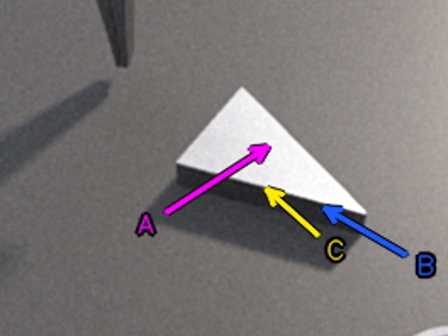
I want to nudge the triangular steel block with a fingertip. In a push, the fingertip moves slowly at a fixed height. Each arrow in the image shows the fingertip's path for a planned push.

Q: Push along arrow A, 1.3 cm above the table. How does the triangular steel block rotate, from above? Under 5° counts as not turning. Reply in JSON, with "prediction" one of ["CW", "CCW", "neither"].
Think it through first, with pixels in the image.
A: The push goes from (167, 212) to (266, 147).
In the image, it goes mostly right.
The center of mass is at (260, 164).
The push's line passes above the center of mass.
Pushing right, above the center of mass, turns it clockwise.
Answer: {"prediction": "CW"}
